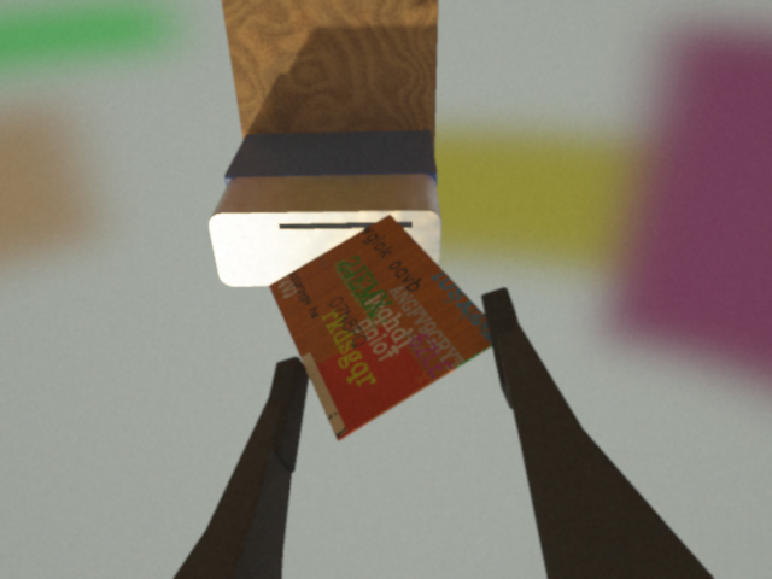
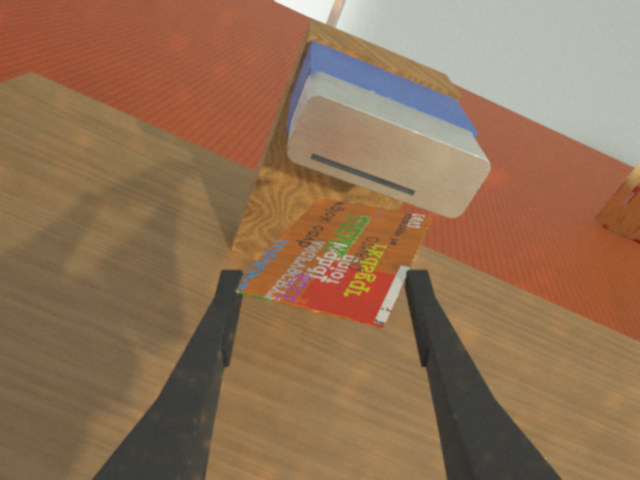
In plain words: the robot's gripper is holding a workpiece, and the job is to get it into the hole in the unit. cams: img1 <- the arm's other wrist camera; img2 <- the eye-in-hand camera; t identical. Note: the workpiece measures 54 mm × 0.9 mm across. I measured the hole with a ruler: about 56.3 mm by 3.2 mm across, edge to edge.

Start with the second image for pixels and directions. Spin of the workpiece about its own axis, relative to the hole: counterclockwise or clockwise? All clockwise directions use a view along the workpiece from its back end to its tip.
Counterclockwise
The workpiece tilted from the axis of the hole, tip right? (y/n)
Yes
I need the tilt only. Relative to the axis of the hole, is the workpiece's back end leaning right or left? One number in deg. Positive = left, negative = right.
19
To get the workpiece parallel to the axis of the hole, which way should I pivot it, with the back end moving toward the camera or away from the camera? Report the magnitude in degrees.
Away, 11 degrees
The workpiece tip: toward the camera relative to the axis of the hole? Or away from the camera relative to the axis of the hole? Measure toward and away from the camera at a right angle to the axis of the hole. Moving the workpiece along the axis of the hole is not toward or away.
Away
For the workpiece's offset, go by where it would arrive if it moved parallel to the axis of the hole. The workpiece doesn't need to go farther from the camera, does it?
No, it doesn't.
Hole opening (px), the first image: (345, 225)
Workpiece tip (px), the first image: (330, 249)
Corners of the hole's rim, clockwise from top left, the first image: (278, 223), (412, 221), (412, 227), (278, 230)
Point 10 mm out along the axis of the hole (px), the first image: (344, 237)
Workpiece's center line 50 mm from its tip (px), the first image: (376, 319)
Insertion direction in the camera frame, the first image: [0.00, -0.56, 0.83]
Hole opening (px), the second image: (363, 175)
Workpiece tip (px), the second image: (373, 207)
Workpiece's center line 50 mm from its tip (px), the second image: (338, 257)
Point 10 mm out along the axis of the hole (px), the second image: (365, 184)
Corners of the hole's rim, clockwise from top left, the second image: (312, 153), (415, 190), (412, 195), (309, 158)
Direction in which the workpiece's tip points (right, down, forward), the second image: [0.35, -0.43, 0.83]
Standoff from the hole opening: 24.6 mm
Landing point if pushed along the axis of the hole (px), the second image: (369, 182)
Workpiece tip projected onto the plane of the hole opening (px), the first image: (334, 219)
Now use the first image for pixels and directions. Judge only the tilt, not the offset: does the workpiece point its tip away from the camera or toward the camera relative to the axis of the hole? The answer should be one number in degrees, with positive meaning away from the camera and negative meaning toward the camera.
6
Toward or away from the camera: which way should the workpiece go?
Away from the camera
